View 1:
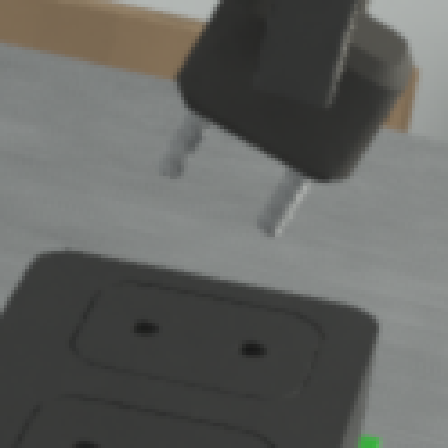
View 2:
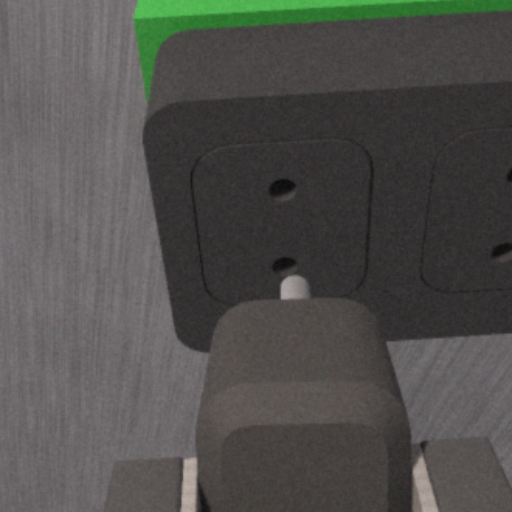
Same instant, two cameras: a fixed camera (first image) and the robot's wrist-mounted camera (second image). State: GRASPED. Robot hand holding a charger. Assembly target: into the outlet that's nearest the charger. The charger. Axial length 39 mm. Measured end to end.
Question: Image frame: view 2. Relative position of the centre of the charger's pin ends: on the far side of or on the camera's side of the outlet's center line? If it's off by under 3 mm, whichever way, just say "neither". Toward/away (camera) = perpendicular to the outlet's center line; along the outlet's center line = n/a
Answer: neither
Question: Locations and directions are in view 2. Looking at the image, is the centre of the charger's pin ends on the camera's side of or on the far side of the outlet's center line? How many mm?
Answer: 0.0 mm
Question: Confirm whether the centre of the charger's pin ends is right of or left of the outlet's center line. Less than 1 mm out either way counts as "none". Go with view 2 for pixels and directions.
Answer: none
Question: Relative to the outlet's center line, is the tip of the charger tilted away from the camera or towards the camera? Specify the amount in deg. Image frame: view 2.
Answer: away, 21°
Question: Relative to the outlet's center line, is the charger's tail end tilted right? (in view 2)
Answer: no
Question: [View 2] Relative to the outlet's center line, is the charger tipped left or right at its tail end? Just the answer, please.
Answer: left
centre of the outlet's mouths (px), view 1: (198, 338)
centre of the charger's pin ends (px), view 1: (216, 201)
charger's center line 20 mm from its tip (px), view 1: (274, 105)
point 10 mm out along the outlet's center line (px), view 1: (204, 287)
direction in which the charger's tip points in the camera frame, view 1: [-0.45, 0.76, 0.47]
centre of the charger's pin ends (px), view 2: (297, 343)
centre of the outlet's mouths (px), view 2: (283, 230)
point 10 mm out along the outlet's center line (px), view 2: (288, 268)
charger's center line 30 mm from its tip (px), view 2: (303, 480)
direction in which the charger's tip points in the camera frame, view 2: [0.03, -0.24, 0.97]
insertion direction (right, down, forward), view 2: [-0.05, -0.57, 0.82]
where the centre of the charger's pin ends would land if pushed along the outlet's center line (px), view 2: (283, 229)
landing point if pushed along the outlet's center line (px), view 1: (198, 338)
